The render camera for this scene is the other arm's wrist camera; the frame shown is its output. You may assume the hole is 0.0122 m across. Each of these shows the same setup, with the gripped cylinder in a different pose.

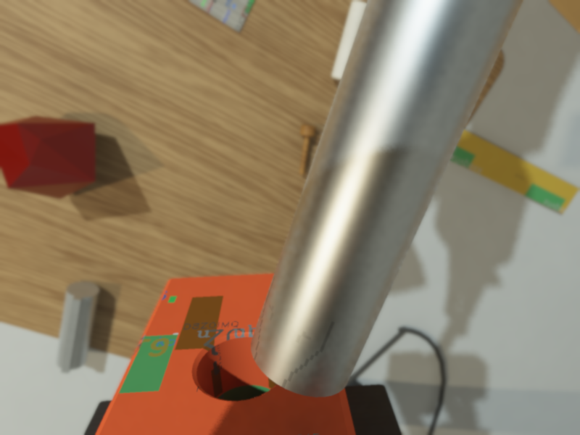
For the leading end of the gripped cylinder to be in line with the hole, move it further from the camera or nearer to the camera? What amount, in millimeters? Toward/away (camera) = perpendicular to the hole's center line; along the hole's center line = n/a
8 mm further
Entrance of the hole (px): (240, 362)

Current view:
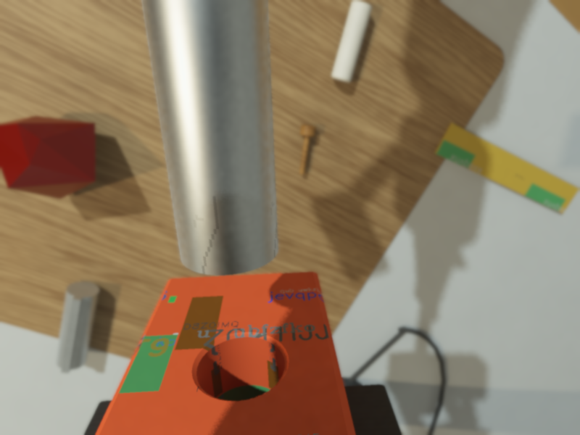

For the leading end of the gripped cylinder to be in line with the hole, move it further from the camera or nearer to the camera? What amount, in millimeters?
0 mm
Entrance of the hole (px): (240, 362)

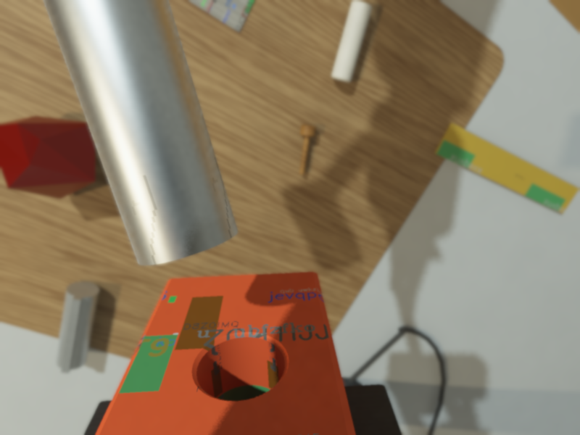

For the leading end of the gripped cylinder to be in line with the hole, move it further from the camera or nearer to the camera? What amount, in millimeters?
1 mm further
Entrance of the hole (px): (240, 362)

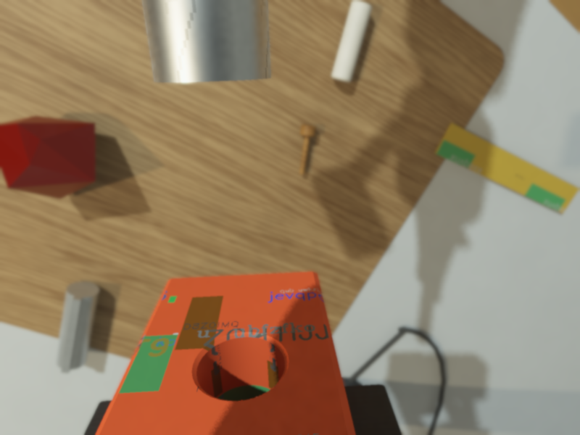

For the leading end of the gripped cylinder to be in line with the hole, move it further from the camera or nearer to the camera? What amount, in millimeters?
0 mm
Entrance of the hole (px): (240, 362)

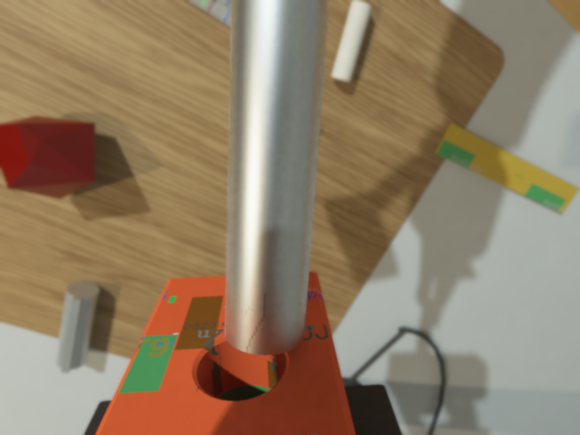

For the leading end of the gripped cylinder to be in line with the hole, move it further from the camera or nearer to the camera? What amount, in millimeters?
4 mm nearer
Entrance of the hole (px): (240, 362)

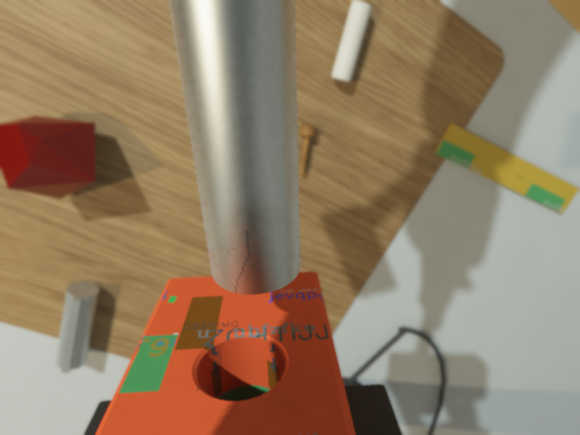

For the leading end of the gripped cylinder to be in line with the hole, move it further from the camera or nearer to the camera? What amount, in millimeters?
3 mm nearer
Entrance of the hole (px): (240, 362)

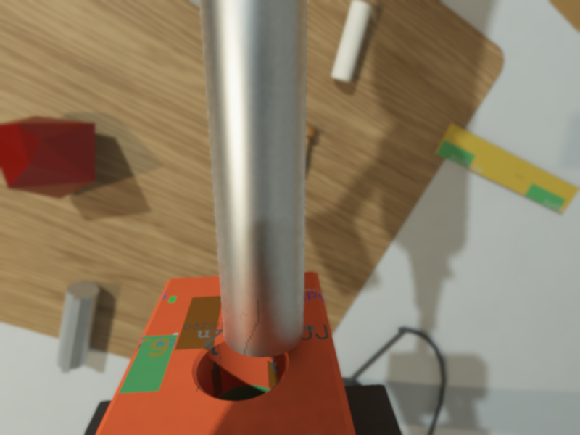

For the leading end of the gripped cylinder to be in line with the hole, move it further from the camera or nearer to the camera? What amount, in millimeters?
4 mm nearer
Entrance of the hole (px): (240, 362)

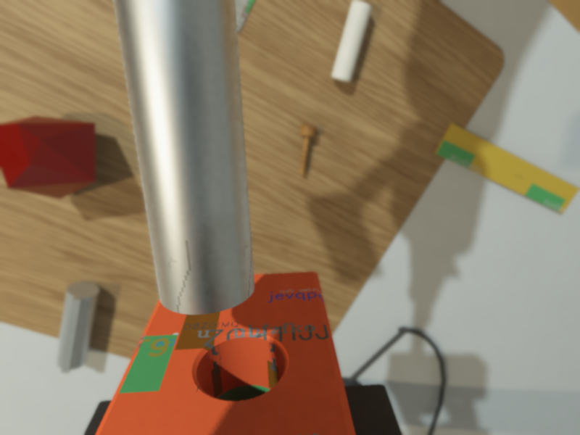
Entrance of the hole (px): (240, 362)
